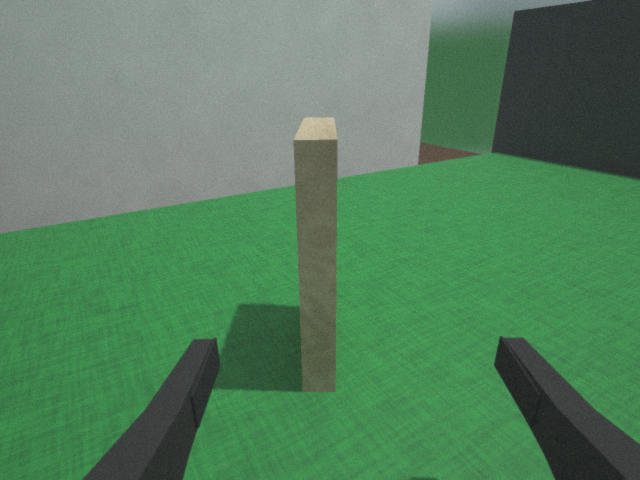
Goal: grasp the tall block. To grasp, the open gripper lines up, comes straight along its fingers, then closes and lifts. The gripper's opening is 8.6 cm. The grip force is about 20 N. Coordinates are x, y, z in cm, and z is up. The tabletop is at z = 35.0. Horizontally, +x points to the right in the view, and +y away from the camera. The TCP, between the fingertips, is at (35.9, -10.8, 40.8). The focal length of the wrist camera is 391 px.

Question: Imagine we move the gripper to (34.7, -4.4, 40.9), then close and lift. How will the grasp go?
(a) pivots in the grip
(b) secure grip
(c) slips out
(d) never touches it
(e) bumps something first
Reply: b

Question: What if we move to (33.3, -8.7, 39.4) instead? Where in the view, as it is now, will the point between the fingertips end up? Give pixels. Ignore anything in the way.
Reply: (281, 345)

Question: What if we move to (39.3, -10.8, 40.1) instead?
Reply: (461, 366)

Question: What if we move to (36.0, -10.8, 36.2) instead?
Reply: (353, 454)
